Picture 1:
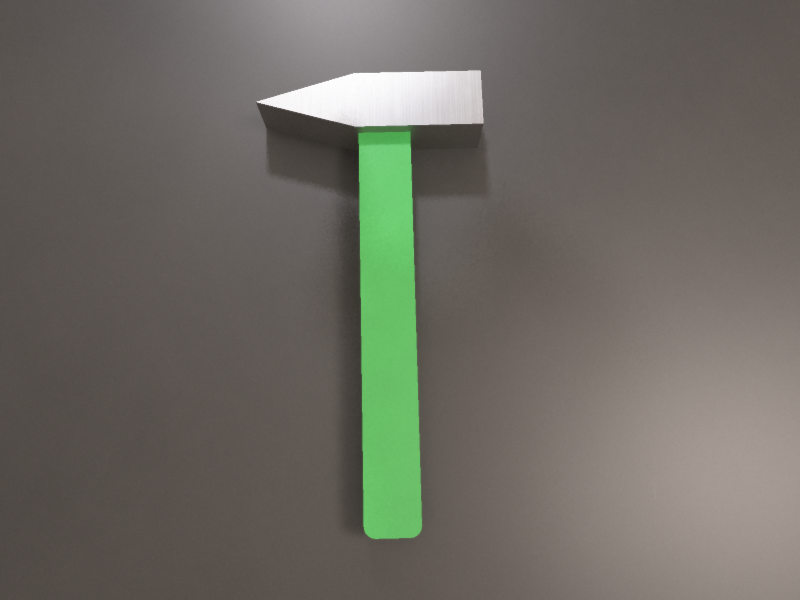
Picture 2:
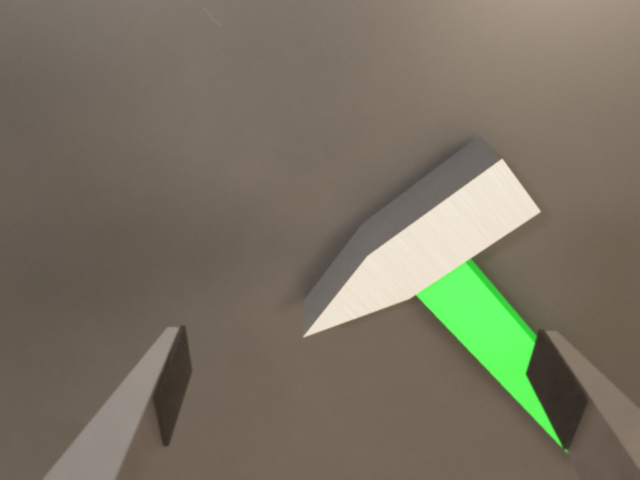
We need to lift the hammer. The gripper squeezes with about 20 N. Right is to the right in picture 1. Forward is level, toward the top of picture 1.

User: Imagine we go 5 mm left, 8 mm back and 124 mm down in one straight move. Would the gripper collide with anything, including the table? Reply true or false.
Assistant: true
